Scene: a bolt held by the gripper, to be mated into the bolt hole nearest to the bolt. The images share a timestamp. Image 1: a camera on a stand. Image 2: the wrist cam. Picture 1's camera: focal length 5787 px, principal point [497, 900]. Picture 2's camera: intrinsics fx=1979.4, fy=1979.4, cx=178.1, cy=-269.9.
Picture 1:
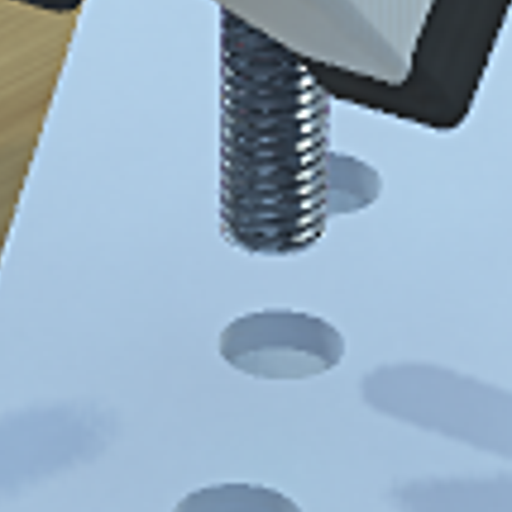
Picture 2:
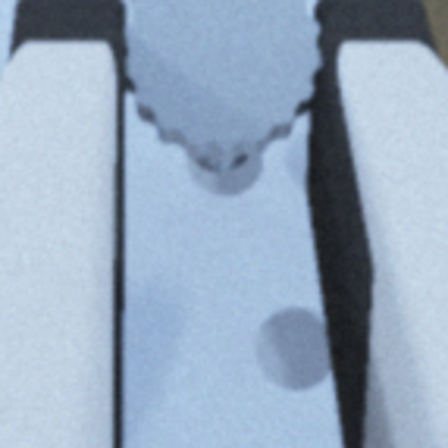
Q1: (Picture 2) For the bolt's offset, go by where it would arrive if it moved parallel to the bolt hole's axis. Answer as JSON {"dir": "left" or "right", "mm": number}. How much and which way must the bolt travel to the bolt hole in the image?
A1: {"dir": "right", "mm": 1}
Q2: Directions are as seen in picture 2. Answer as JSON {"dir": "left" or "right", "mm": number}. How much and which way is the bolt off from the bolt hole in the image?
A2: {"dir": "left", "mm": 1}
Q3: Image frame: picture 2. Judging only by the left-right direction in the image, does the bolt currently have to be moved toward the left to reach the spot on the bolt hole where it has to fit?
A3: No
